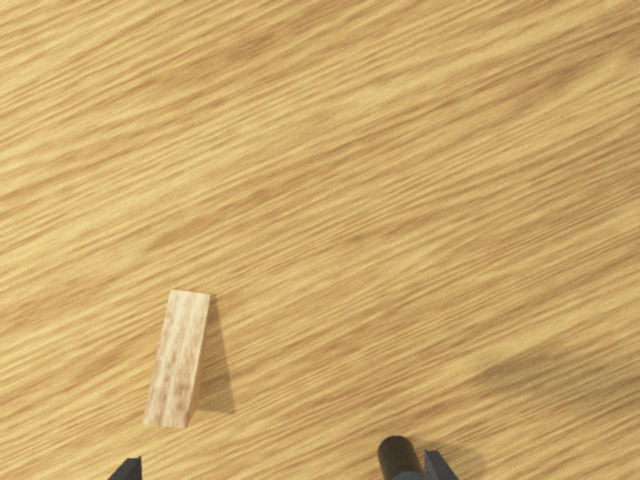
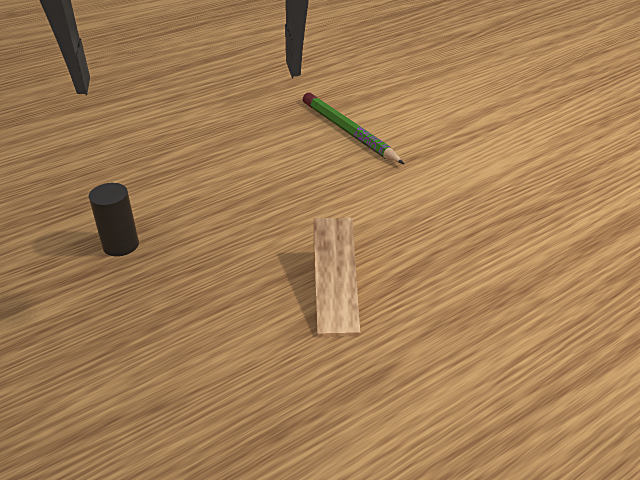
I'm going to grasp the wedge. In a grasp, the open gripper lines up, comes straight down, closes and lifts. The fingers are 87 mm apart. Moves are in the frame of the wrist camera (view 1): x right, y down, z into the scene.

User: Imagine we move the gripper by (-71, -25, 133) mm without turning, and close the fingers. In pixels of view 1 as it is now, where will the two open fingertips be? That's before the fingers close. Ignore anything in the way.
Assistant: (103, 324) and (253, 321)

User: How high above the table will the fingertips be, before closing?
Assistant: 7 mm

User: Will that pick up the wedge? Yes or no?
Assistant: Yes

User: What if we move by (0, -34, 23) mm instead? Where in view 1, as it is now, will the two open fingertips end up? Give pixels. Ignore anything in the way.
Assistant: (166, 354) and (410, 349)

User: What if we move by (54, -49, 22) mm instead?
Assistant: (318, 313) and (563, 308)
